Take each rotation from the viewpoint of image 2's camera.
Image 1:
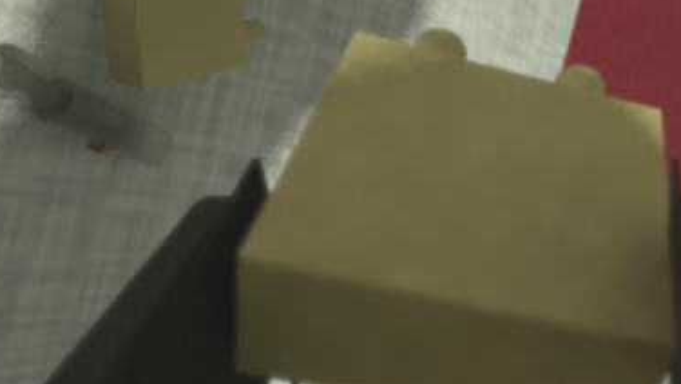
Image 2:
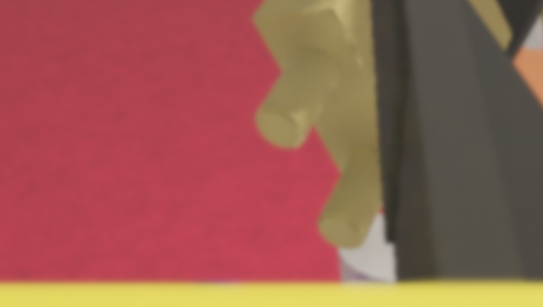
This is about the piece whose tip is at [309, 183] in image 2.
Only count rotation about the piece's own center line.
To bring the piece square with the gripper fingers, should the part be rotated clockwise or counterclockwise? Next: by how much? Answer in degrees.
Clockwise, 17 degrees

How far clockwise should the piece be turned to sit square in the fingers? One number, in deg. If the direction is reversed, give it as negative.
17
